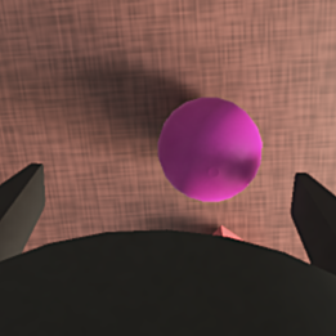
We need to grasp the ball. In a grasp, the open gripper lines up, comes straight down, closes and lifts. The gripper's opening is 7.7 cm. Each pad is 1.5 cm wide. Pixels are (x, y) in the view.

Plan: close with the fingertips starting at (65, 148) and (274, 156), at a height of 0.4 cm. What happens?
It's held firmly, and lifts cleanly.
